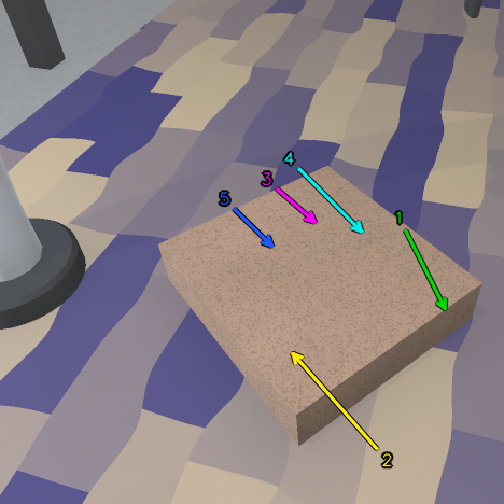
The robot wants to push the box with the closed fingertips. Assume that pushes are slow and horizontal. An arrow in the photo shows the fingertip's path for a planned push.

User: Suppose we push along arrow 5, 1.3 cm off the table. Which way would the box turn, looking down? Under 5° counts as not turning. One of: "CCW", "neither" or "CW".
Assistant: neither
